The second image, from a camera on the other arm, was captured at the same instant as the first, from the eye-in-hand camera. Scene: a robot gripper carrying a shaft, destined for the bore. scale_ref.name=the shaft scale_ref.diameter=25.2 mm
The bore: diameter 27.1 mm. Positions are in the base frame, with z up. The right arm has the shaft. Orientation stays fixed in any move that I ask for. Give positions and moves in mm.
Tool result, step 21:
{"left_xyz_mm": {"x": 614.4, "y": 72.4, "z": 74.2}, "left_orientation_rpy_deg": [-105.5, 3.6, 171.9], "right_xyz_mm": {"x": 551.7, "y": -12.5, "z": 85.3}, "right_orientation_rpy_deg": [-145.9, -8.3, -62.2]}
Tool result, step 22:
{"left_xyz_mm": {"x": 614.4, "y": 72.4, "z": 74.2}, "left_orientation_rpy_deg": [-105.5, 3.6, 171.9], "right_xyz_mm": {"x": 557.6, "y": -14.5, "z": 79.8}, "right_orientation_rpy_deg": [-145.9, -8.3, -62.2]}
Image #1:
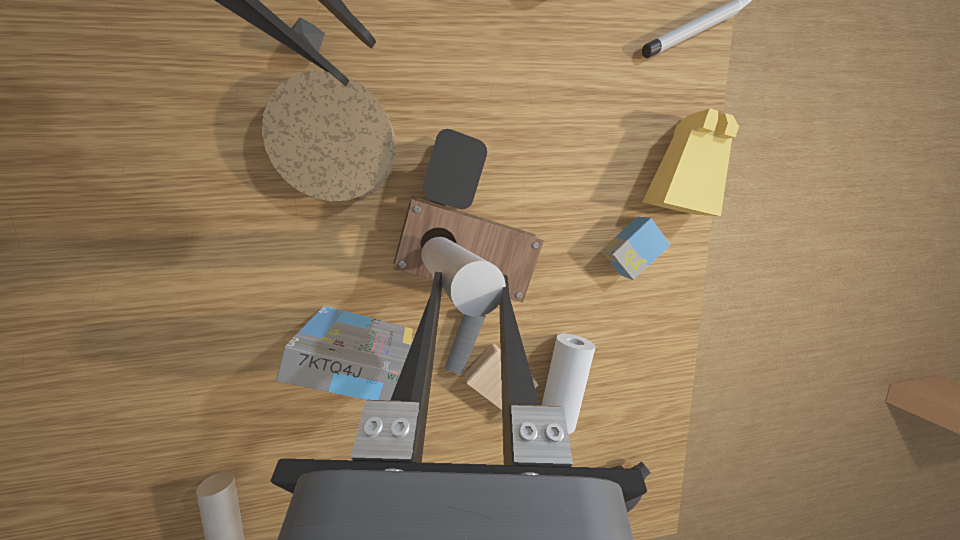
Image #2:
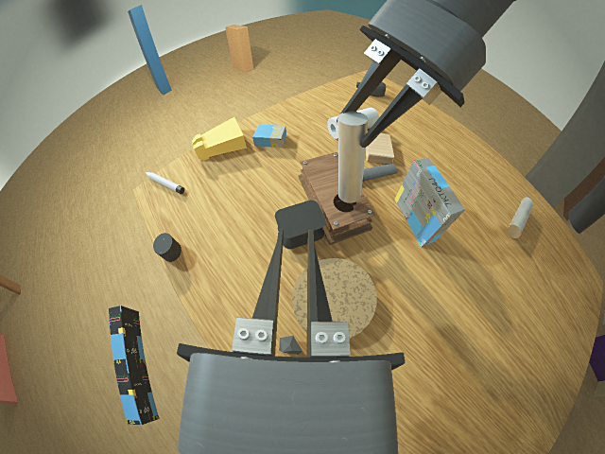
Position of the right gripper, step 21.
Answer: {"x": 551.7, "y": -12.5, "z": 85.3}

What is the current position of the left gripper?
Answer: {"x": 614.4, "y": 72.4, "z": 74.2}

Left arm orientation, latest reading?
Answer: [-105.5, 3.6, 171.9]
